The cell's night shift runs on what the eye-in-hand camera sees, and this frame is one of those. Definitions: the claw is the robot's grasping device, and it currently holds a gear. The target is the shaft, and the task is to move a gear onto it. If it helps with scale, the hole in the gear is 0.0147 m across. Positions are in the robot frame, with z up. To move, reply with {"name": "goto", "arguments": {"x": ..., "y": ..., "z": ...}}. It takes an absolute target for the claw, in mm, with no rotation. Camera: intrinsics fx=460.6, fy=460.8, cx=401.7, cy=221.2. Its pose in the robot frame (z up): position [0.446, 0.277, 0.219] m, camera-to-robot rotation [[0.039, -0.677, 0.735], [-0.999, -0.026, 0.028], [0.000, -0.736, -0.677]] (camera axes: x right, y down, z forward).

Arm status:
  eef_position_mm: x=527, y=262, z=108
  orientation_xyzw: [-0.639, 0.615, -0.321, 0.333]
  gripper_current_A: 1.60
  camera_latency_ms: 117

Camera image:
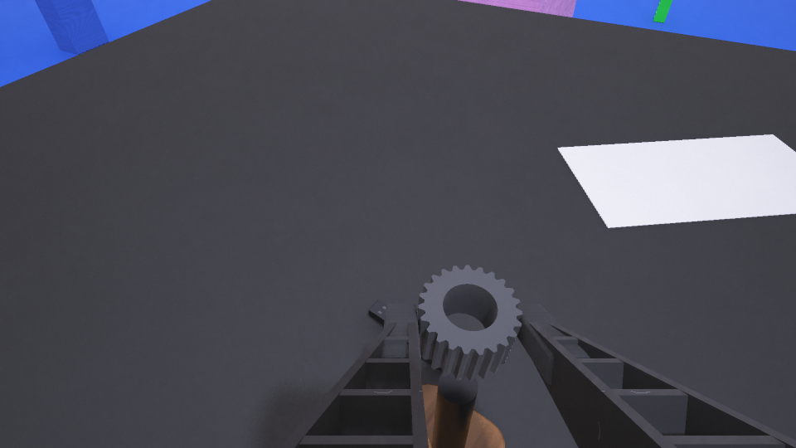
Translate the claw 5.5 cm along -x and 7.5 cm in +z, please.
{"name": "goto", "arguments": {"x": 472, "y": 262, "z": 183}}

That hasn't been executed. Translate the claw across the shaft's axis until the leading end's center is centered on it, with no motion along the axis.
{"name": "goto", "arguments": {"x": 526, "y": 261, "z": 108}}
